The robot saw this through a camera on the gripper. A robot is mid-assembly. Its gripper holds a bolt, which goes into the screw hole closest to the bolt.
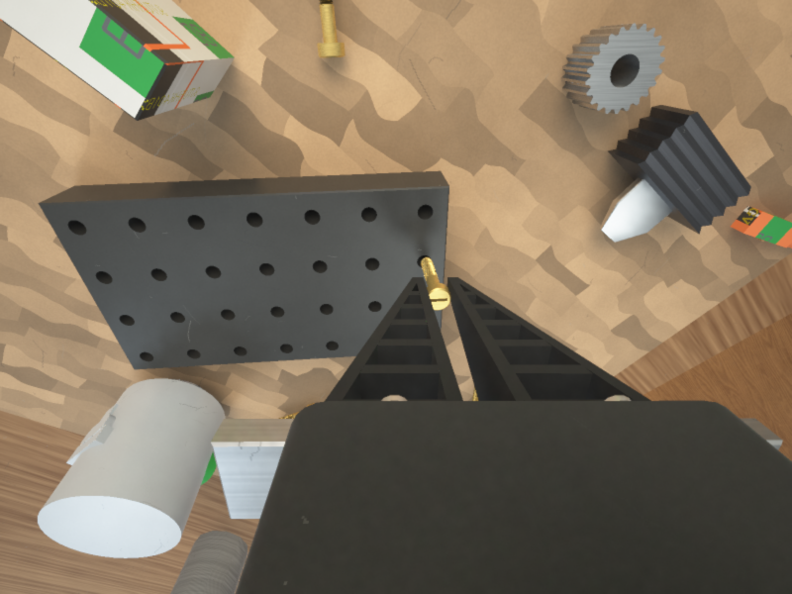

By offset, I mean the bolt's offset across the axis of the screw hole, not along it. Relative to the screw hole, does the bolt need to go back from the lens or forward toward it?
Back from the lens, 1.1 mm.
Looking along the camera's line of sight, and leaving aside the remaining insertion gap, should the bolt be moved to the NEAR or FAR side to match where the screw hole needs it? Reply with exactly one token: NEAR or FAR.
FAR
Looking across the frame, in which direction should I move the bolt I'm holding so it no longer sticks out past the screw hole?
To the left.
